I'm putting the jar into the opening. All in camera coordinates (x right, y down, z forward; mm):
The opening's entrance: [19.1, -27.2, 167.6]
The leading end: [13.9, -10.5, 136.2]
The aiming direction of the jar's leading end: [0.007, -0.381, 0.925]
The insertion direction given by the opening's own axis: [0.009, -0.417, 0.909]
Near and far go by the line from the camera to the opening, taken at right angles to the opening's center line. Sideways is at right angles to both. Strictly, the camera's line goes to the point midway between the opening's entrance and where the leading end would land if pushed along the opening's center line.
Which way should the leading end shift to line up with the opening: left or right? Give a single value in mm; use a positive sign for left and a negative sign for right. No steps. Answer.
-5.3
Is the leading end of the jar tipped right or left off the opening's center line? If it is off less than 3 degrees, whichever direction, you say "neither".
neither
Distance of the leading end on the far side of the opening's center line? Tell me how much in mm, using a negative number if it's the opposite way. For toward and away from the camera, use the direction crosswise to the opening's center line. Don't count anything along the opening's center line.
0.5
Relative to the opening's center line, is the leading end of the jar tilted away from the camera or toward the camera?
away
